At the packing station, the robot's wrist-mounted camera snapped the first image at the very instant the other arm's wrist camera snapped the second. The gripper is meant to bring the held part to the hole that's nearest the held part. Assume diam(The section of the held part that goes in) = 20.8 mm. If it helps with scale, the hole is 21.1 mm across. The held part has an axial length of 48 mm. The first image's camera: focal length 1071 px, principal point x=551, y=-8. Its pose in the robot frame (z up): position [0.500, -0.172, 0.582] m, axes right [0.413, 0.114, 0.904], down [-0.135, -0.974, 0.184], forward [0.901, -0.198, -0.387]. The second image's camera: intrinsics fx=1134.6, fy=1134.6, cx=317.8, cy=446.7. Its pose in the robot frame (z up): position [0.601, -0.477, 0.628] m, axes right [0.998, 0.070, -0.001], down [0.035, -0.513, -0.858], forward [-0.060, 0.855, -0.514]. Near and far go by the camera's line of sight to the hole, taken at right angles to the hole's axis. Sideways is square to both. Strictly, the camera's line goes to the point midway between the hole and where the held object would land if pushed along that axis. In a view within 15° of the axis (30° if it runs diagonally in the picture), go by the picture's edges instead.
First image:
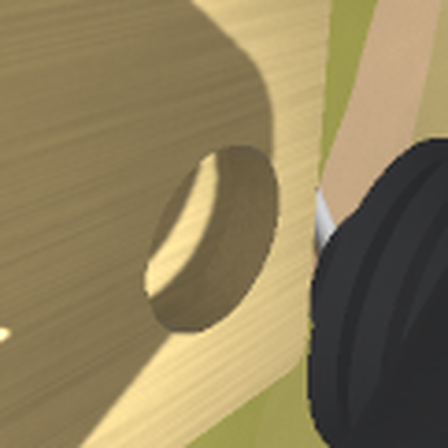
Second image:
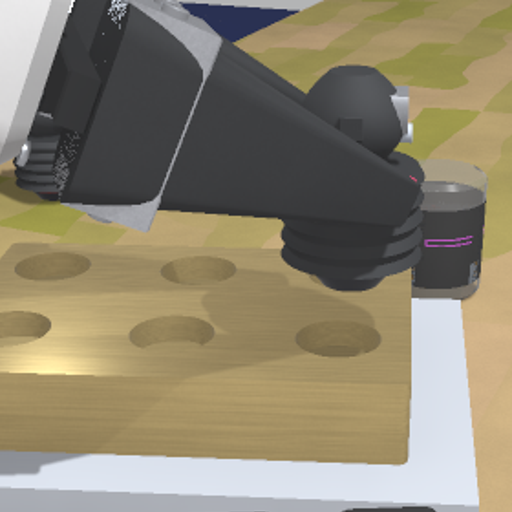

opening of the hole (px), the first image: x=218, y=238
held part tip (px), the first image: x=348, y=272
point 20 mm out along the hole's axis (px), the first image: x=370, y=291
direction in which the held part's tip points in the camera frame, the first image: [-0.90, -0.18, 0.39]
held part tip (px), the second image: x=350, y=280
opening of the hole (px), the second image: x=338, y=338
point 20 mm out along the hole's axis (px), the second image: x=339, y=261
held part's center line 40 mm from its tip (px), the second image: x=353, y=109
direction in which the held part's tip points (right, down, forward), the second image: [0.00, 0.86, 0.51]
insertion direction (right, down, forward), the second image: [0.00, 0.86, 0.51]
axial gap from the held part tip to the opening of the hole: 15.4 mm
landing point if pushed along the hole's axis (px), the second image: x=349, y=339
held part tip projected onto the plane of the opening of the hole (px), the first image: x=235, y=233
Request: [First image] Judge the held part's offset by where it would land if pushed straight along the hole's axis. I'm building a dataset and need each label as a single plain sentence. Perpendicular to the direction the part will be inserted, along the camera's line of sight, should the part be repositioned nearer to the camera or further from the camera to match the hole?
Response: It should be repositioned nearer to the camera.
